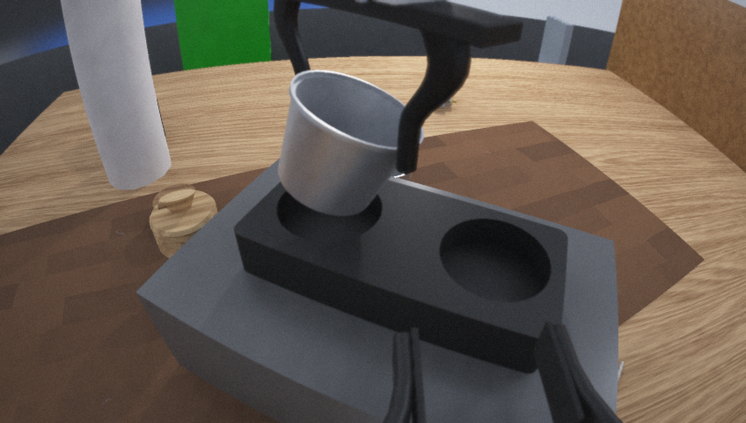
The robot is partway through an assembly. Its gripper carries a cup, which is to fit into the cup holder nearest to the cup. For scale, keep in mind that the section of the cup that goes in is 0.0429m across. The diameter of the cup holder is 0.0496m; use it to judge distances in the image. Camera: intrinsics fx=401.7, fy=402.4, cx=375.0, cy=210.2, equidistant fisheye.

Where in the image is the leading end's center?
(325, 180)
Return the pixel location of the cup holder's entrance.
(329, 205)
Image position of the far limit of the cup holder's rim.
(327, 175)
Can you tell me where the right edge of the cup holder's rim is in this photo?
(381, 203)
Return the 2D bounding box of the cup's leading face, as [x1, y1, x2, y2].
[278, 150, 370, 215]
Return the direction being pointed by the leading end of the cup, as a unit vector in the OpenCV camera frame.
[-0.40, 0.71, 0.58]
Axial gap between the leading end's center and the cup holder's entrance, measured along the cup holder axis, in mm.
16.4 mm
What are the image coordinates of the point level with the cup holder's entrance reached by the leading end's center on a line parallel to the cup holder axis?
(326, 209)
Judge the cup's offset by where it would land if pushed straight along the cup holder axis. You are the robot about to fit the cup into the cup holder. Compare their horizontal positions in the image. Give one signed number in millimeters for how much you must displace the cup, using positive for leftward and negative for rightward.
-1.2 mm
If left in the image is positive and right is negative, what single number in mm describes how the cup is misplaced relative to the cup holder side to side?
+1.2 mm
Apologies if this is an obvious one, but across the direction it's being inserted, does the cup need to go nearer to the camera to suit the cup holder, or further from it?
further
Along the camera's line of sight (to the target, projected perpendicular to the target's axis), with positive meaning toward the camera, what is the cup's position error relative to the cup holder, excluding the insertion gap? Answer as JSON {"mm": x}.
{"mm": 3.3}
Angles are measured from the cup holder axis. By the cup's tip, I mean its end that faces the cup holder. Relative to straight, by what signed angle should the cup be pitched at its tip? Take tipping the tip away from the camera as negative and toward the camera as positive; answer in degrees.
+3°
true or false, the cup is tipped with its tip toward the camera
false
